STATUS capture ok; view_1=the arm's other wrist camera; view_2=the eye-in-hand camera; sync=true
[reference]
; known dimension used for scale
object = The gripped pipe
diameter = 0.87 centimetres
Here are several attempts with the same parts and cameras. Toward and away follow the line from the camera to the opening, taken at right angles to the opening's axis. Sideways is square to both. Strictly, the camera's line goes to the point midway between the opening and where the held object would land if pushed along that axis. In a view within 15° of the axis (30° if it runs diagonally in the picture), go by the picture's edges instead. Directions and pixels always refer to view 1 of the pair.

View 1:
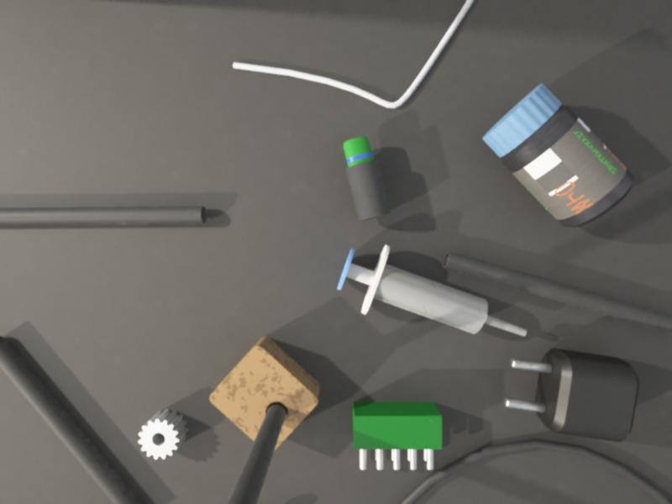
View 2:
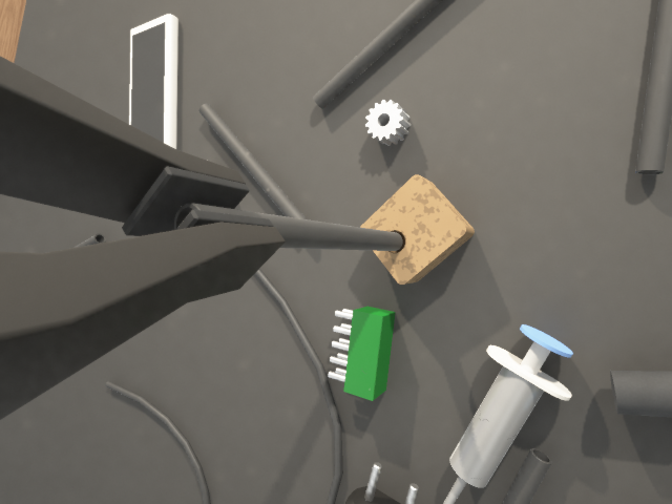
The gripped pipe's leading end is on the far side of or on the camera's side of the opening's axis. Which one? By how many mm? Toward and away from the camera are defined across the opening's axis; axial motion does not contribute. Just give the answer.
0.0 mm

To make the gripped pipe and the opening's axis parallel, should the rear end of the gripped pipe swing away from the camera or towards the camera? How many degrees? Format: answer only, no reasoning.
0.0°

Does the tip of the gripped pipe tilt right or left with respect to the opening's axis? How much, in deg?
0.0°

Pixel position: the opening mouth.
(276, 412)

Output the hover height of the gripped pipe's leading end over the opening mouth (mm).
1.4 mm

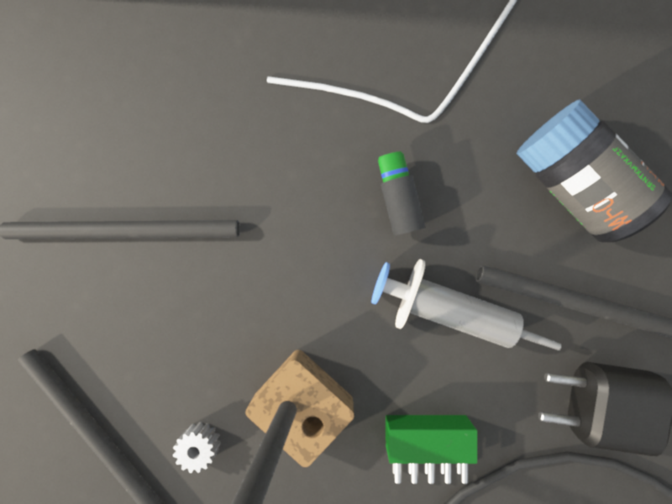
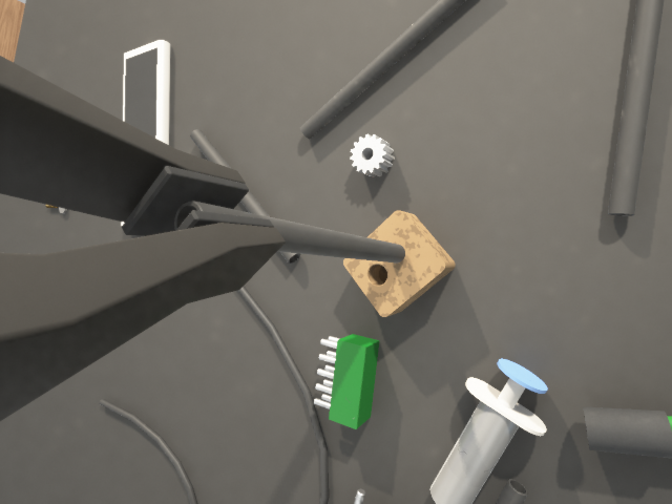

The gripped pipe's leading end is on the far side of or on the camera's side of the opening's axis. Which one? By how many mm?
Camera's side, 6.0 mm

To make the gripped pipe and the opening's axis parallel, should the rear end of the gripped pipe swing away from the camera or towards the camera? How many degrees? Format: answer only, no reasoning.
Towards, 1.7°

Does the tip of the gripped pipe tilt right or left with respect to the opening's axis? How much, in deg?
Right, 2.5°

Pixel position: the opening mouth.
(312, 427)

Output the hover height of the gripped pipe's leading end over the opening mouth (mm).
2.2 mm

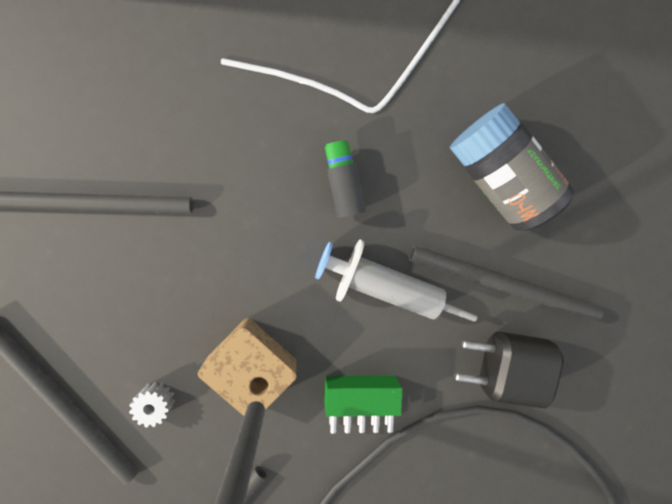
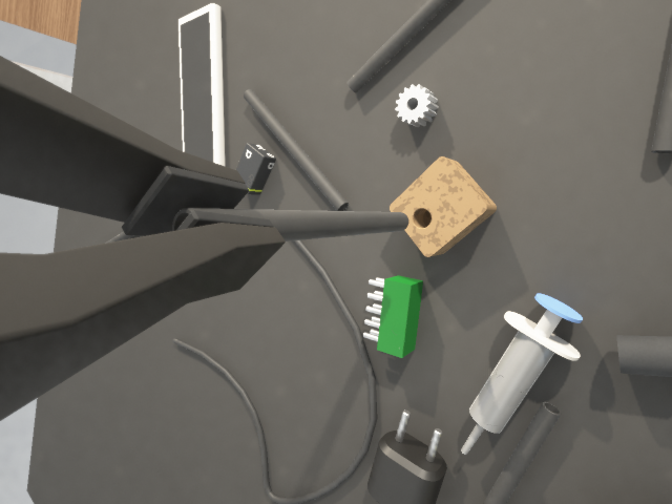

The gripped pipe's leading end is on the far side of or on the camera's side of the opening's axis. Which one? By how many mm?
Camera's side, 1.1 mm

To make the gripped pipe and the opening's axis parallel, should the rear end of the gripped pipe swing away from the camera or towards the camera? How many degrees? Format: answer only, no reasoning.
Away, 3.9°

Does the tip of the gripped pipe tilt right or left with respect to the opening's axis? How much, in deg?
Right, 1.1°

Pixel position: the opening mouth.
(259, 386)

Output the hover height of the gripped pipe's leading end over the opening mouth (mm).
26.7 mm

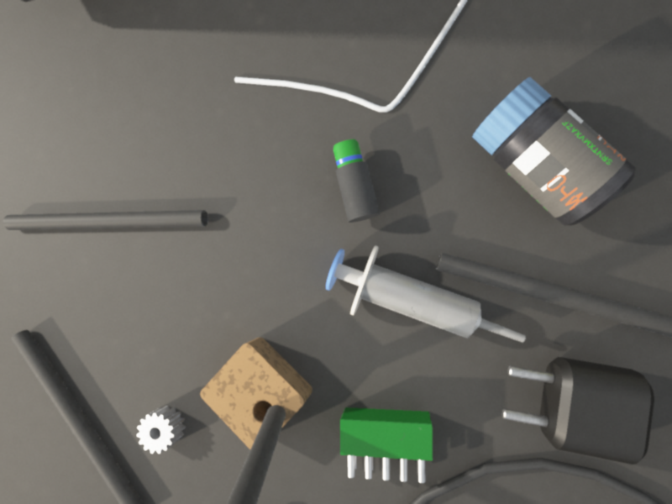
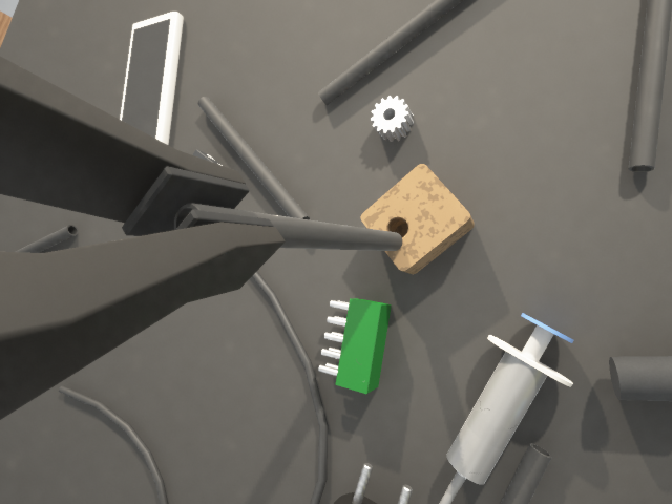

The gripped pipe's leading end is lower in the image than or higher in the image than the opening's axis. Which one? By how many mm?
Lower, 0.4 mm

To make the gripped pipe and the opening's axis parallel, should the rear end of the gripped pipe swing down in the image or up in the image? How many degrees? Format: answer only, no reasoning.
Up, 4.0°

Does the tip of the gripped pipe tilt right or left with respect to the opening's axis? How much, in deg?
Left, 7.6°

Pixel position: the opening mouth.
(263, 411)

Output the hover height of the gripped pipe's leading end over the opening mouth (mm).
0.8 mm
